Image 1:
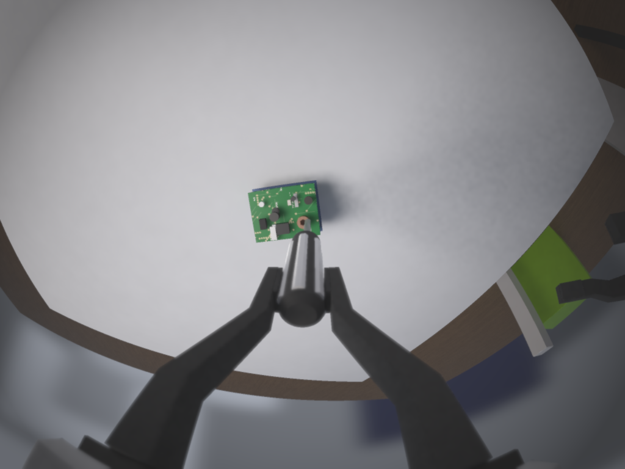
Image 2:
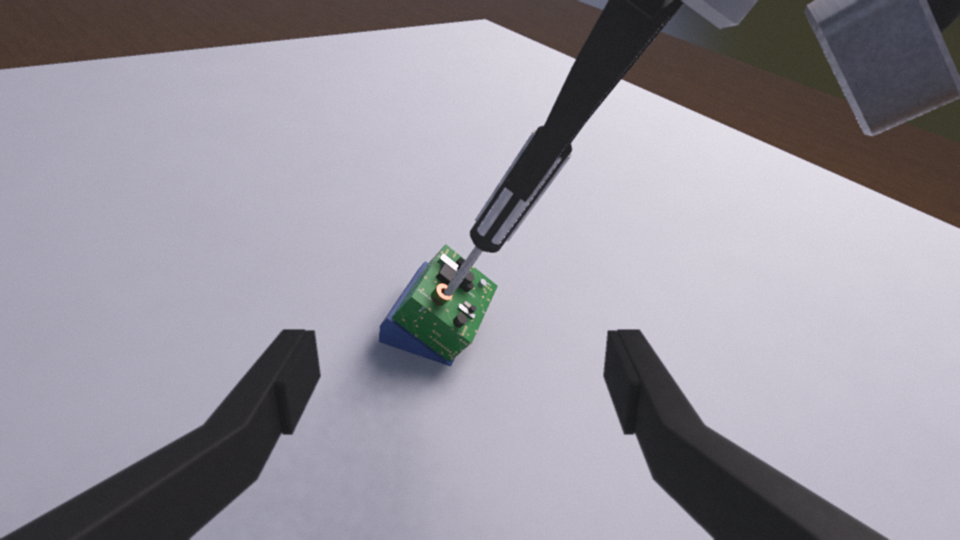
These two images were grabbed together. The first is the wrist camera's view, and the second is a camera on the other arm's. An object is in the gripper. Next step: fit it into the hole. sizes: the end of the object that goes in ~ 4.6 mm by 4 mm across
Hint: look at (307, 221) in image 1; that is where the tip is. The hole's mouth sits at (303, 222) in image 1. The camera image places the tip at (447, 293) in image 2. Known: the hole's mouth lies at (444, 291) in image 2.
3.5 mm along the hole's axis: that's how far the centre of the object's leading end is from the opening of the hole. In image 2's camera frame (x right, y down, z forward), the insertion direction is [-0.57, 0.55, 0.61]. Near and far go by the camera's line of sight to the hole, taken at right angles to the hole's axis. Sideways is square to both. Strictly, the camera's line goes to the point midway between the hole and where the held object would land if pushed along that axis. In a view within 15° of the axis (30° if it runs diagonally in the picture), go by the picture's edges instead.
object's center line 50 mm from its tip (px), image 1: (305, 249)
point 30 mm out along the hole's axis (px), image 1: (300, 231)
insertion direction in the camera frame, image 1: [0.01, -0.25, 0.97]
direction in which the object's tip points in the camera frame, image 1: [0.00, -0.38, 0.93]
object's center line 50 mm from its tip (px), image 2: (492, 228)
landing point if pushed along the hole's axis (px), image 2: (444, 297)
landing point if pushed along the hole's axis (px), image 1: (307, 220)
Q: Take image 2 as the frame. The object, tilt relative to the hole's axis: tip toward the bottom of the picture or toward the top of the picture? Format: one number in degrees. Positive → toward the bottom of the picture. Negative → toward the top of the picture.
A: 8
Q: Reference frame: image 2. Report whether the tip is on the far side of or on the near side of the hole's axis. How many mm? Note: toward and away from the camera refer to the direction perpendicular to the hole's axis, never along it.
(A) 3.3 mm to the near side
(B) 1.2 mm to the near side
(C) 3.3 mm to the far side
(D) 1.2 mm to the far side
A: A
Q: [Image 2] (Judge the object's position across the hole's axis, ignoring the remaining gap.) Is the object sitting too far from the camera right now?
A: No
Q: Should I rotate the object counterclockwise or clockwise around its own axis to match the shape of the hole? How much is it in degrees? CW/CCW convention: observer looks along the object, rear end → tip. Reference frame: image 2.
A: Hard to tell from this view: probably between 0° and 38° counterclockwise. A closer look or another angle would help.
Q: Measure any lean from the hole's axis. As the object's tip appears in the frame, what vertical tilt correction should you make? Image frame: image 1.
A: Tip tilted down
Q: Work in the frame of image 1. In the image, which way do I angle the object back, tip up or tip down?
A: Tip down
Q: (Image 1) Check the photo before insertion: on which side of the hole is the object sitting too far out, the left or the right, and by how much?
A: The right, 3.4 mm
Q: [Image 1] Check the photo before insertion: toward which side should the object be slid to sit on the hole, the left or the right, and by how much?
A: The left, 3.4 mm
